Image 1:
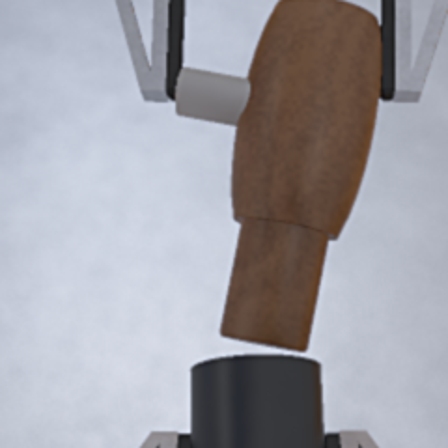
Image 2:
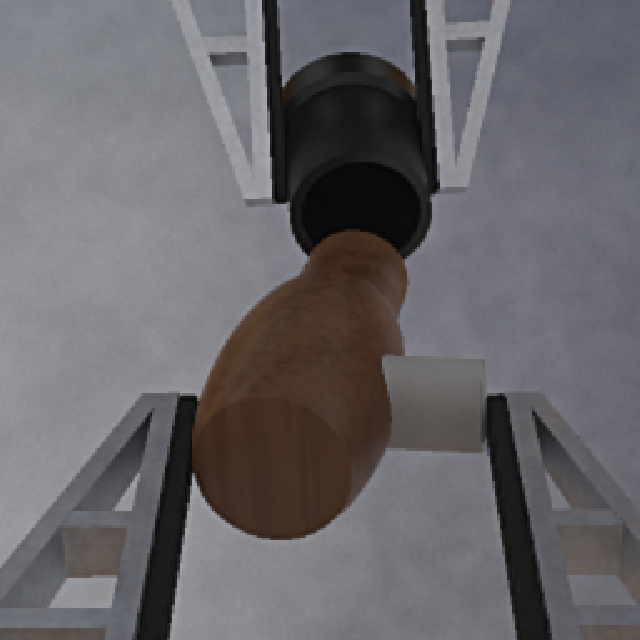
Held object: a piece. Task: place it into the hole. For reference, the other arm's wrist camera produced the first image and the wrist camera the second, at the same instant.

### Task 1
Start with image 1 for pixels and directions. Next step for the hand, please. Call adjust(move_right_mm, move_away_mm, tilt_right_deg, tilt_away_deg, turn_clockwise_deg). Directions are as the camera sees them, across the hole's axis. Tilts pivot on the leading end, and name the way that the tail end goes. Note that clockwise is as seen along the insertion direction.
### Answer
adjust(-1.0, -5.6, -13, 12, 0)
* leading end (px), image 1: (262, 344)
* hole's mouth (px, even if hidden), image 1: (255, 368)
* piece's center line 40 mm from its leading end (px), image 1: (321, 46)
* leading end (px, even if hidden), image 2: (357, 277)
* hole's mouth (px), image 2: (361, 214)
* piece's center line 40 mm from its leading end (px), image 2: (282, 446)
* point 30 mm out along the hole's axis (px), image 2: (383, 374)
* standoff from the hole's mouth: 4 mm
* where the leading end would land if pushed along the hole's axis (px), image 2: (354, 257)
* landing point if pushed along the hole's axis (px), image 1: (263, 377)
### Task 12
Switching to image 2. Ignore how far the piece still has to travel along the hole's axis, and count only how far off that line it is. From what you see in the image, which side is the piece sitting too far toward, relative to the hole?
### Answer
The left
